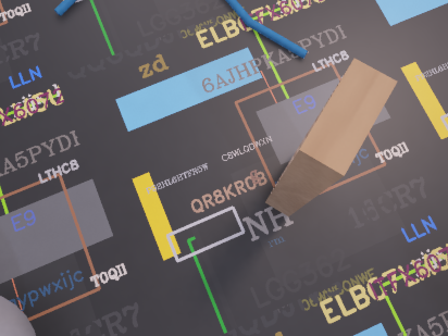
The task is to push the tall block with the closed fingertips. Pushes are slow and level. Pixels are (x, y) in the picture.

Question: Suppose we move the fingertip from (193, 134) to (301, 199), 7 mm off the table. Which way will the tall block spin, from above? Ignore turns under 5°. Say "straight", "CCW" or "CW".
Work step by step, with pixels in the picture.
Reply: In the picture, it goes mostly right.
The center of mass is at (312, 159). Projected to the push's height, it's at (294, 180).
The push's line passes below the center of mass.
Pushing right, below the center of mass, turns it counterclockwise.
Answer: CCW
